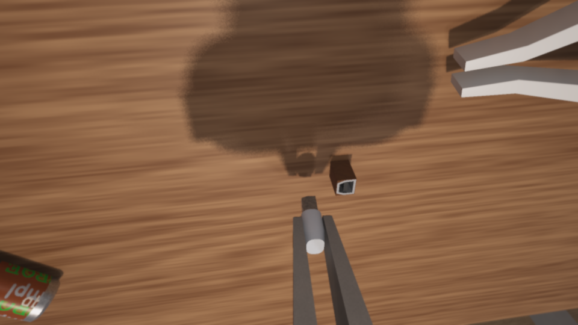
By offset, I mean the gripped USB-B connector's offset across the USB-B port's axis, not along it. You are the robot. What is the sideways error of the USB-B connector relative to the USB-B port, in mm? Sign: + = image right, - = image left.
-22 mm
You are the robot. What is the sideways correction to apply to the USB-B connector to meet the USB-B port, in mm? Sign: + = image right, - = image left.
+22 mm
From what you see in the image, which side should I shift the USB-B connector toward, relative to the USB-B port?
The right
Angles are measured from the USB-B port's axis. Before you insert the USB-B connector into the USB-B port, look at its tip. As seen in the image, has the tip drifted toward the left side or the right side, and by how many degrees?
The right side, 1.9 degrees
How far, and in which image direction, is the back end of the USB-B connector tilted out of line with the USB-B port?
1.9° to the left
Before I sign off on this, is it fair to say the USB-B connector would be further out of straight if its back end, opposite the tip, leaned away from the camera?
No
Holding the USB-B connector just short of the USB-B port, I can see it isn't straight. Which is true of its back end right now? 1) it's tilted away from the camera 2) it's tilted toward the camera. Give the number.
2
